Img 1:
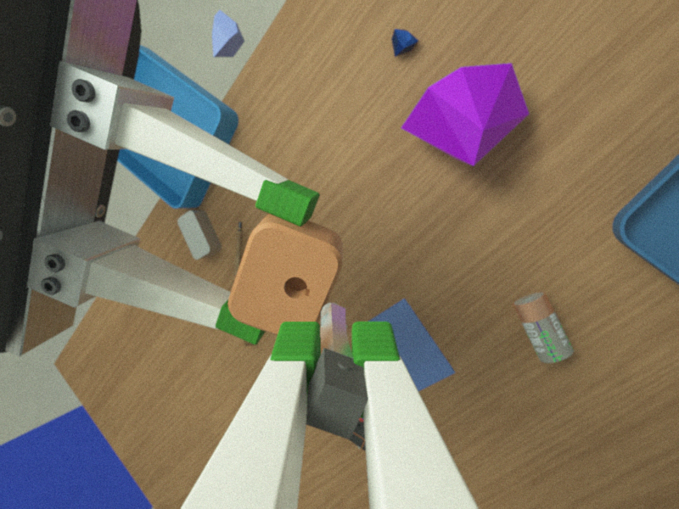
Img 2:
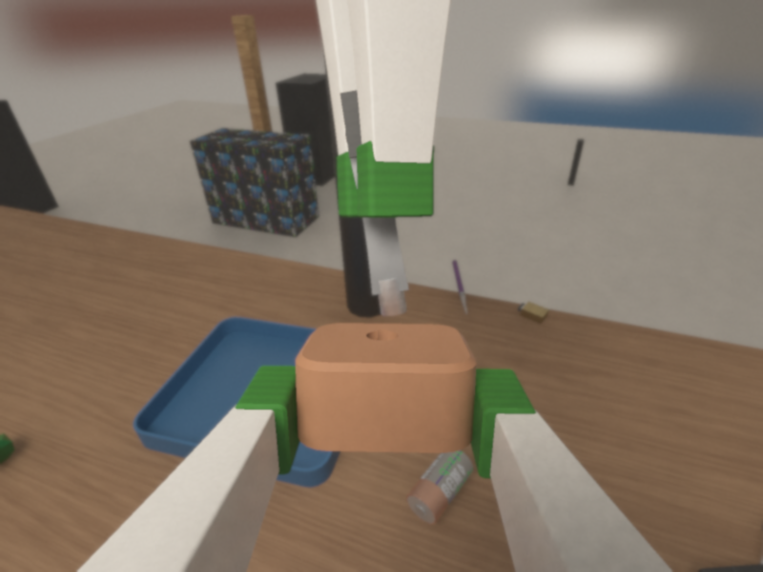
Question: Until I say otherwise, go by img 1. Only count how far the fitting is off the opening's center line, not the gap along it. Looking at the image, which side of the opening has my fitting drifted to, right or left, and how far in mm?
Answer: Right, 11.5 mm
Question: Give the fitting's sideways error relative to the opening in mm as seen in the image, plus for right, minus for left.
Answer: +11.5 mm
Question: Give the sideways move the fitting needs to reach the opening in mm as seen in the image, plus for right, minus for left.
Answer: -11.5 mm
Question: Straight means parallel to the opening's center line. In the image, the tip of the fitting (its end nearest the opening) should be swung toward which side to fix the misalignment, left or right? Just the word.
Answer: right
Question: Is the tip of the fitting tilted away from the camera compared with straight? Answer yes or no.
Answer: yes
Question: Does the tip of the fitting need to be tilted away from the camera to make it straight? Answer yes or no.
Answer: no
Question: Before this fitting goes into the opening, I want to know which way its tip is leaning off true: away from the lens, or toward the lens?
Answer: Away from the lens
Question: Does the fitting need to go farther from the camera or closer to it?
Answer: Closer to the camera, by 4.5 mm.
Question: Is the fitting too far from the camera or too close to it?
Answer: Too far from the camera, by 4.5 mm.
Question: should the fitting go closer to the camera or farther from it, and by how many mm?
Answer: closer to the camera, 4.5 mm
